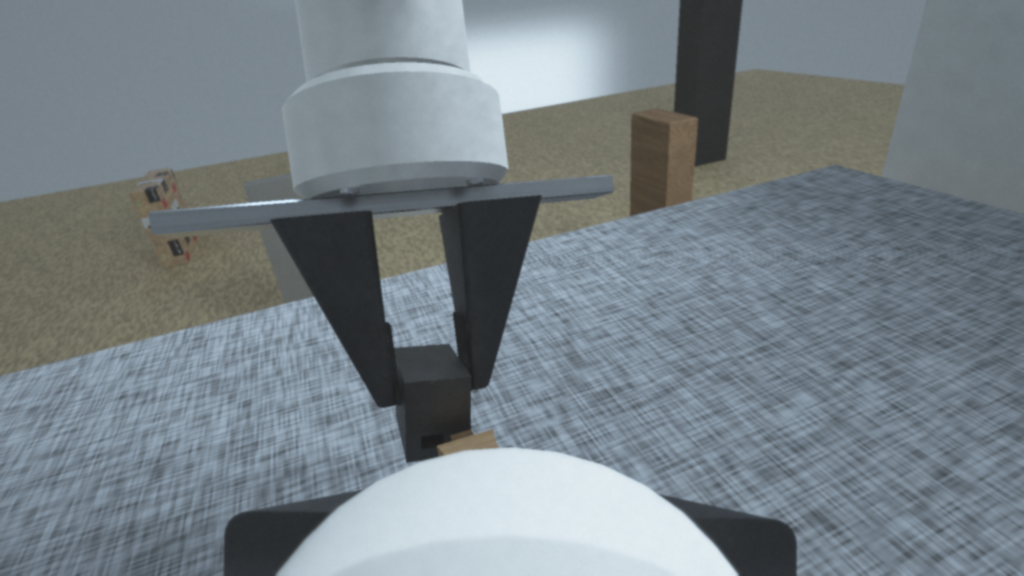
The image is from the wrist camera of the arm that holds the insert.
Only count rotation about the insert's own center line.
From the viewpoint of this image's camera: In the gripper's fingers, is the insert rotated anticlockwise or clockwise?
anticlockwise
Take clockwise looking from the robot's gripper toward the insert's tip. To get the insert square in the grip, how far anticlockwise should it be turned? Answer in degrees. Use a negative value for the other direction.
-10
